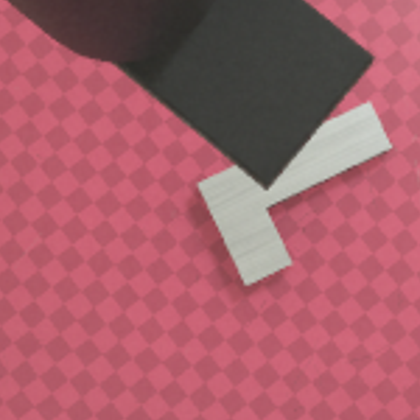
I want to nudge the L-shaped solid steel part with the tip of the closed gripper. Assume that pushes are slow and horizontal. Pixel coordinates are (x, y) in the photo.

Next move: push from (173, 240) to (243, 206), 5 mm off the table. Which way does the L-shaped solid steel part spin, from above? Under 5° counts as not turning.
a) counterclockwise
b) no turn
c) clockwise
b
